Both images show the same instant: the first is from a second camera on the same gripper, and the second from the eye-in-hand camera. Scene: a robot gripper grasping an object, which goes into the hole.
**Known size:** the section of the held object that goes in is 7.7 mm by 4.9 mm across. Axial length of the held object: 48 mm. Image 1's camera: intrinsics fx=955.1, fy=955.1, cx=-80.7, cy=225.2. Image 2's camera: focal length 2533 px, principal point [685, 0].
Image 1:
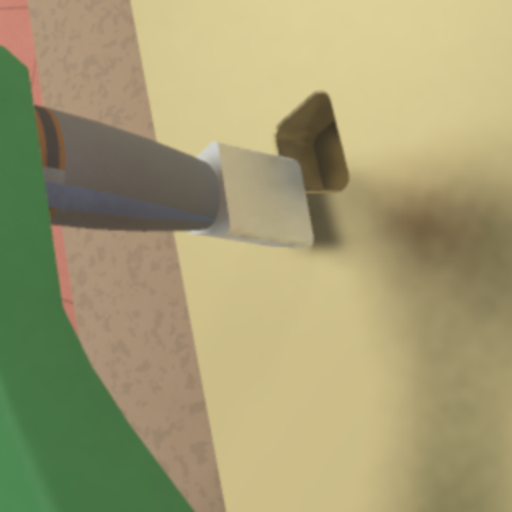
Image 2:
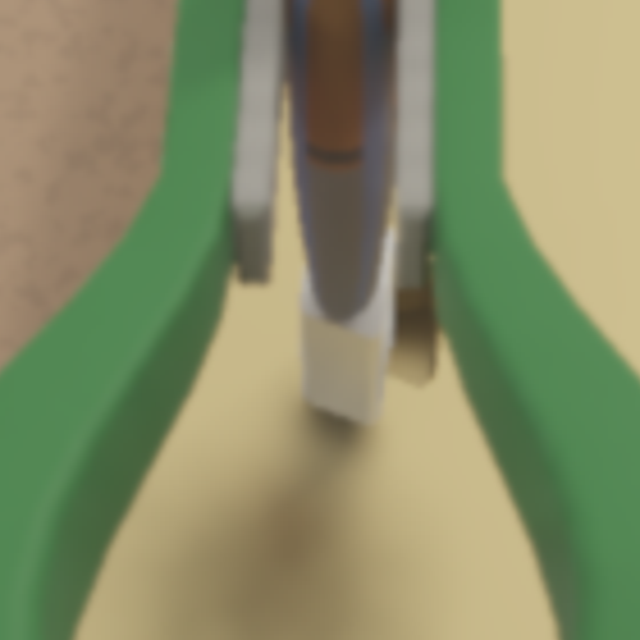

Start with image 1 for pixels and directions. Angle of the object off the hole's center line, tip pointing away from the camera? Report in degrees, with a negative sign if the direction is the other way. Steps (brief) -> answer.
If it were straight, the object would be seen about 36° from end-on
It's seen about 42° from end-on
Its rear end leans 42 - 36 = 6° away from the camera, so its tip points towards the camera
=> -6

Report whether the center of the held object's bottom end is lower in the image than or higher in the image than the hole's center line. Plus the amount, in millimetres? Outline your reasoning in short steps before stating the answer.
Tip at [284, 210], hole at [307, 148]
Gap along the axis ≈ 1.4 mm
Pushed straight in, it lands at [294, 212]
Its miss has a component of 64.7 px down in the image
Scale that way ≈ 11.87 px/mm
Offset = 64.7 / 11.87 = 5.5 mm
=> 5.5 mm lower

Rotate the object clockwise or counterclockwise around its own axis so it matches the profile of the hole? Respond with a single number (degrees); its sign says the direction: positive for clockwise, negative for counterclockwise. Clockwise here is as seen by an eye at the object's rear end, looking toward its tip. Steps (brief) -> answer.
Across its tip, its midline runs from [277, 169] to [292, 254]
Matched to the hole, that would run from [277, 169] to [292, 254]
So it's rolled about 0°
=> 0
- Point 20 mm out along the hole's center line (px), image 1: [141, 116]
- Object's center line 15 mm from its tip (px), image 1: [147, 184]
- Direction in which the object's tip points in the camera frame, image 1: [0.88, 0.13, 0.46]
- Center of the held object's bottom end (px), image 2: [346, 371]
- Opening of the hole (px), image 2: [394, 318]
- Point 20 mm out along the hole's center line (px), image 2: [425, 139]
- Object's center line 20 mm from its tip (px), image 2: [344, 165]
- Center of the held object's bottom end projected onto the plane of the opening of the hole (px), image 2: [344, 381]
